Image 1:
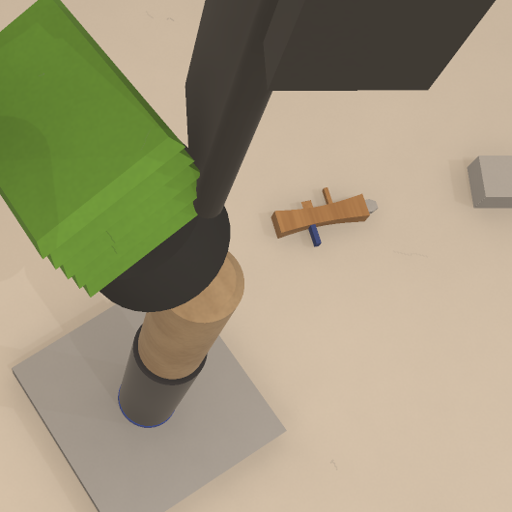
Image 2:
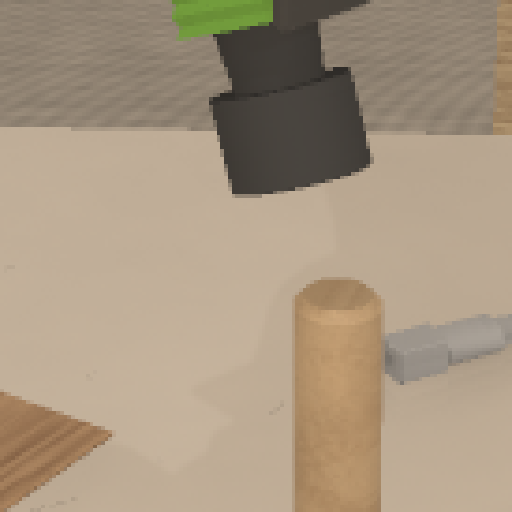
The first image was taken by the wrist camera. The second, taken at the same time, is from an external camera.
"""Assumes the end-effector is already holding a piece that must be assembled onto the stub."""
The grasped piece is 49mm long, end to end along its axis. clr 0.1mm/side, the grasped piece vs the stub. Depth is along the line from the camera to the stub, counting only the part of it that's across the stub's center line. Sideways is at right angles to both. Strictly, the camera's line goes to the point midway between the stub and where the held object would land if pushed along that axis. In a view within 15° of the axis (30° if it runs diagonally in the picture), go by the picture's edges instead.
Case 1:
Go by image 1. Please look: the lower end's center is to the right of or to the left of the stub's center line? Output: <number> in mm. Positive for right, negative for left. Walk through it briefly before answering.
Lower end at (155, 239), stub at (202, 278)
Gap along the axis ≈ 19.4 mm
Pushed straight on, it lands at (146, 274)
Its miss has a component of 53.9 px left
Scale that way ≈ 5.07 px/mm
Offset = 53.9 / 5.07 = 10.6 mm
Final answer: -10.6
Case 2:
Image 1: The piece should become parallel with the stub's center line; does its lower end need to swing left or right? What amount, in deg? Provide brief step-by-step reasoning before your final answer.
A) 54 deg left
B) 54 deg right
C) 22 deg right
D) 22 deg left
Lower end at (155, 239)
30 mm back along its center line: (93, 169)
If it were straight, that would be at (174, 168)
The difference has a component of 76.4 px left
At about 6.73 px/mm, that's 76.4 / 6.73 = 11.4 mm
Its upper end leans asin(11.4 / 30) = 22° that way, so its lower end points right
Final answer: D
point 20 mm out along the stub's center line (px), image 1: (218, 243)
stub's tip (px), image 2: (338, 294)
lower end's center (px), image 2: (302, 178)
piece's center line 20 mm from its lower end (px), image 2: (277, 72)
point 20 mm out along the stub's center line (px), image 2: (338, 198)
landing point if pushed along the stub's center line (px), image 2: (302, 271)
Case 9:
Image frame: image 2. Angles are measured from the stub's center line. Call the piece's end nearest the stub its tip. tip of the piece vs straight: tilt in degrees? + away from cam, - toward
-19°
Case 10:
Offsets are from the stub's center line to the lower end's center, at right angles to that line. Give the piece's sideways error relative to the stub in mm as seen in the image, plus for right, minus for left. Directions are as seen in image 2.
-6.8 mm
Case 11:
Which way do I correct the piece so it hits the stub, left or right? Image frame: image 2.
right
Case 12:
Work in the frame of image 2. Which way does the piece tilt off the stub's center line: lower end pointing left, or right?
right
